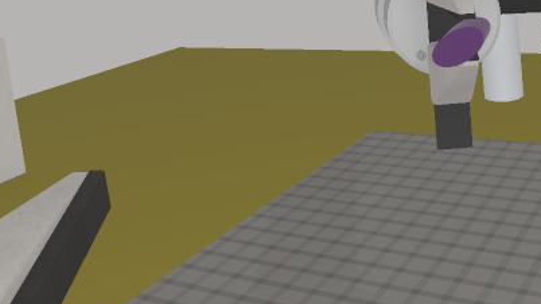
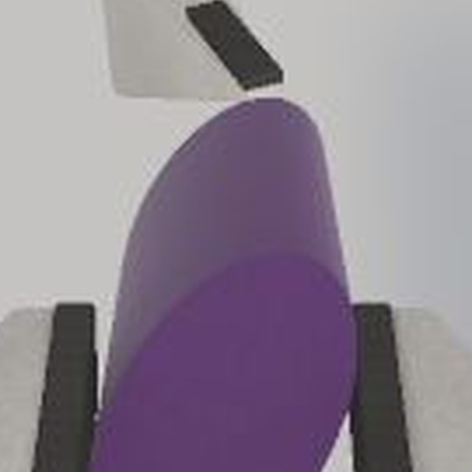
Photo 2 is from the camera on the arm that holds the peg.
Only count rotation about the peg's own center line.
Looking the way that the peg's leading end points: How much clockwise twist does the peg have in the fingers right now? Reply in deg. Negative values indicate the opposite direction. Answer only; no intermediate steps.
28

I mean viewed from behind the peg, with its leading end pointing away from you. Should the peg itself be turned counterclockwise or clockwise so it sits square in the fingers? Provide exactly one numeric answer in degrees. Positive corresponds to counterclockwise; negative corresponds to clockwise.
28
